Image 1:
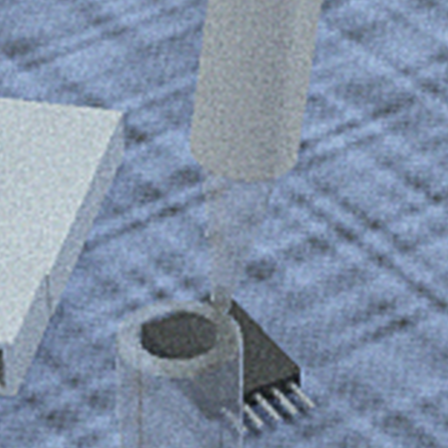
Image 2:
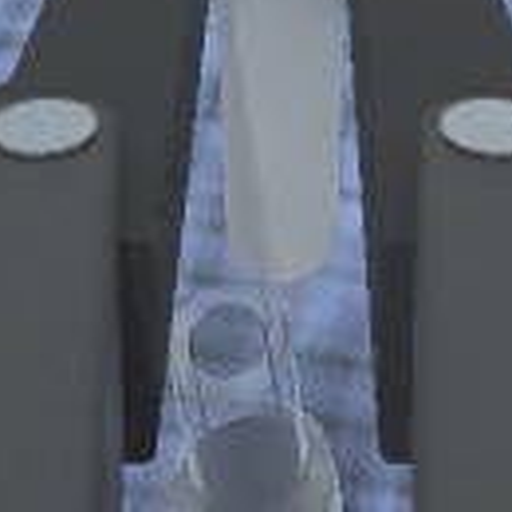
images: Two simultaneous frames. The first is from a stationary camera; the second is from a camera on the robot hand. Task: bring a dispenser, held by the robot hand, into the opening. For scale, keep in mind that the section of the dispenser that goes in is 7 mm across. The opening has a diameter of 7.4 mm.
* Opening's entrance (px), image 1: [178, 335]
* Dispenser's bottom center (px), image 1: [219, 309]
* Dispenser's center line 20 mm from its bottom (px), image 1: [247, 121]
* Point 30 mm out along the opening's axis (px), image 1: [172, 45]
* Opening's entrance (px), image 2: [228, 340]
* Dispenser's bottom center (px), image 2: [282, 341]
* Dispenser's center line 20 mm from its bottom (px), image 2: [281, 209]
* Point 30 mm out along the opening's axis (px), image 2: [187, 109]
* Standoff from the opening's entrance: 0 mm
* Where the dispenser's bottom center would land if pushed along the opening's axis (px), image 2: [282, 343]
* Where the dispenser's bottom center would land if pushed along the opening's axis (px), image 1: [219, 312]
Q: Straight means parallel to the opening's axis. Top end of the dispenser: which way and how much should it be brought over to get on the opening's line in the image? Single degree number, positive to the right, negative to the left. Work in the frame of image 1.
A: -7.2°
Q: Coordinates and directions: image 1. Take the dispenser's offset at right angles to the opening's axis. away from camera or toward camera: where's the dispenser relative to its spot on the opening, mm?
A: away from camera, 3 mm
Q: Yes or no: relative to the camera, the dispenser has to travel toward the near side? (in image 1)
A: Yes
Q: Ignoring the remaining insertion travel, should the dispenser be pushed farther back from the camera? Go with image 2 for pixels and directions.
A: Yes.
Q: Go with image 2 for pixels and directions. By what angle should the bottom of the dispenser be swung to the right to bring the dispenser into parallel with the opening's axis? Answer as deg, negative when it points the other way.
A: 4.4
